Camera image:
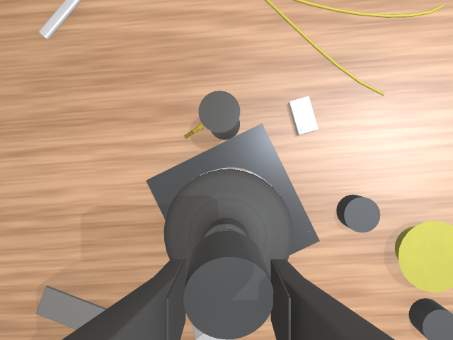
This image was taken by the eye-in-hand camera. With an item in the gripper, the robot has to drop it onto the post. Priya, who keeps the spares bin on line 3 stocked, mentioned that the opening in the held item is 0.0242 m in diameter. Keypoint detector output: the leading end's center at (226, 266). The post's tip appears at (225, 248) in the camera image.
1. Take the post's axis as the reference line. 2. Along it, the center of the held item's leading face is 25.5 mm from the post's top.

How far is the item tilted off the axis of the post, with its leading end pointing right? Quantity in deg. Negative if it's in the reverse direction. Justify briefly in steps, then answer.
Leading end at (226, 266)
20 mm back along its center line: (228, 296)
If it were straight, that would be at (223, 286)
The difference has a component of 6.6 px right
At about 3.07 px/mm, that's 6.6 / 3.07 = 2.1 mm
Its back end leans asin(2.1 / 20) = 6° that way, so its leading end points left
Answer: -6
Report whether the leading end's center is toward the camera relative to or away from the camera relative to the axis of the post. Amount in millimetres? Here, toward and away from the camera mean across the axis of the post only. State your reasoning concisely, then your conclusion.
Leading end at (226, 266), post at (225, 248)
Gap along the axis ≈ 25.5 mm
Pushed straight on, it lands at (228, 248)
Its miss has a component of 0.8 px toward the camera
Scale that way ≈ 2.14 px/mm
Offset = 0.8 / 2.14 = 0.4 mm
Answer: 0.4 mm toward
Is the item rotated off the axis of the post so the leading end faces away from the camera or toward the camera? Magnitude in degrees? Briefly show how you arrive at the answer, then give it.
If it were straight, the item would be seen about 18° from end-on
It's seen about 28° from end-on
Its back end leans 28 - 18 = 10° away from the camera, so its leading end points toward the camera
Answer: 10° toward
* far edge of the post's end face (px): (221, 272)
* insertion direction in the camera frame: [0.04, -0.01, 1.00]
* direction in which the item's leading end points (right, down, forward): [-0.04, -0.18, 0.98]
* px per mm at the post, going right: 2.1
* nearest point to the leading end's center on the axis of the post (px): (222, 266)
